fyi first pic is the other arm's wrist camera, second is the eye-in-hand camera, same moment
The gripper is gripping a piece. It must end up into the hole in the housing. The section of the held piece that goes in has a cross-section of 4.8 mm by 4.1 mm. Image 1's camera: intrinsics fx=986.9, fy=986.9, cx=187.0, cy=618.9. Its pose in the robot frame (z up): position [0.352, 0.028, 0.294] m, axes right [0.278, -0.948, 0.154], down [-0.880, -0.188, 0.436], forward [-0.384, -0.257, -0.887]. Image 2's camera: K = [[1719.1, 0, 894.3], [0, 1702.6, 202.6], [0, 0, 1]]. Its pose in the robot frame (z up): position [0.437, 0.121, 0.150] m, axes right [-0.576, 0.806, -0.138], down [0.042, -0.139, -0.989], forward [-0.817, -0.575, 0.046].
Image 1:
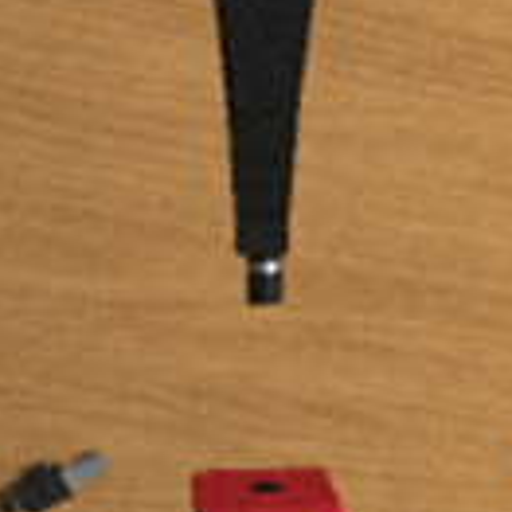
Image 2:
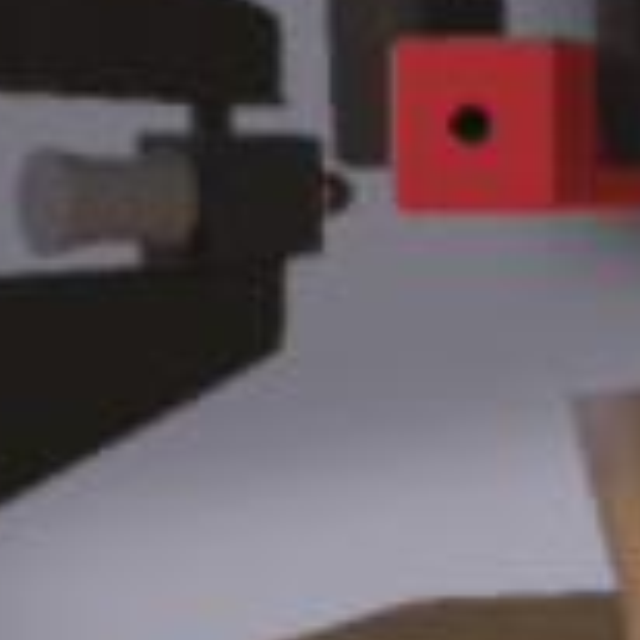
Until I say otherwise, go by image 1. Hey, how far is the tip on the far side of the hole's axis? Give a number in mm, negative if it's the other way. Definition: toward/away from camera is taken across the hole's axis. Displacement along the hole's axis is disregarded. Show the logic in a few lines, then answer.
Image 1: tip at (262, 303), hole at (263, 487)
Image 2: tip at (333, 193), hole at (471, 124)
Let g be the gap along the axis, d the offset away from image 1's camera, and s the offset to the right in image 1
s ≈ -0.4 mm
In image 1 it looks 23.6 mm out along the axis: 0.95 g + 0.31 d = 23.6
In image 2 it looks 6.9 mm across the axis (down is positive): 1.0 d - 0.01 s = 6.9
Solving: g = 22.6 mm, d = 6.9 mm
=> 6.9
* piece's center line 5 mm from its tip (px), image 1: (261, 263)
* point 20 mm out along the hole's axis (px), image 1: (265, 333)
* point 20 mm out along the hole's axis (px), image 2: (352, 117)
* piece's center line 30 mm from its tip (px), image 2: (89, 200)
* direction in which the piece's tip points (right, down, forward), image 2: [0.27, -0.02, 0.96]
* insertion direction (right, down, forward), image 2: [0.30, -0.01, 0.95]
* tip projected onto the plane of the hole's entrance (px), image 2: (470, 191)
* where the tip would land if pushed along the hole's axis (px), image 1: (261, 471)
